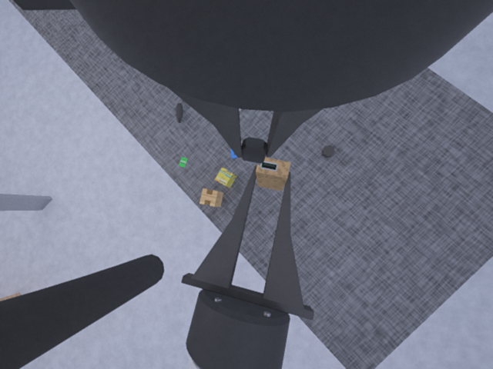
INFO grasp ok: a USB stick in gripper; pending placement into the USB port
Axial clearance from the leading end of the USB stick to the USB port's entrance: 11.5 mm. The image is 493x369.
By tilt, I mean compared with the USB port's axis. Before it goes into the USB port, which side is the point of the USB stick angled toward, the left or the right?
It's angled toward the left.
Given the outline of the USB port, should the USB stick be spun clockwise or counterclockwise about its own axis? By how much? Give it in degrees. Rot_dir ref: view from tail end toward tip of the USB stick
clockwise, 2 degrees
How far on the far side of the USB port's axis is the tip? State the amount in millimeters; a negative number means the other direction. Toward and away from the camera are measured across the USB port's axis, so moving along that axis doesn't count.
0.9
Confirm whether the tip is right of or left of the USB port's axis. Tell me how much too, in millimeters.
left, 12.4 mm
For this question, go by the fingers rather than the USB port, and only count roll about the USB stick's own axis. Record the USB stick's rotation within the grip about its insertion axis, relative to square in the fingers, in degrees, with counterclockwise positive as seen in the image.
-12°
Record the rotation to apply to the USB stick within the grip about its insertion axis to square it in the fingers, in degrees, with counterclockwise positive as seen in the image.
+12°
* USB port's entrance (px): (269, 165)
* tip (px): (253, 161)
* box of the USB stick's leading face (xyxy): [244, 157, 261, 165]
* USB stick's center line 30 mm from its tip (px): (254, 146)
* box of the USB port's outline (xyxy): [261, 161, 276, 170]
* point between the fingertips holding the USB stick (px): (253, 152)
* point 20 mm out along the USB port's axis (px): (269, 157)
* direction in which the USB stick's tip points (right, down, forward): [0.00, 0.21, 0.98]
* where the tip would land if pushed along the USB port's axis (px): (253, 165)
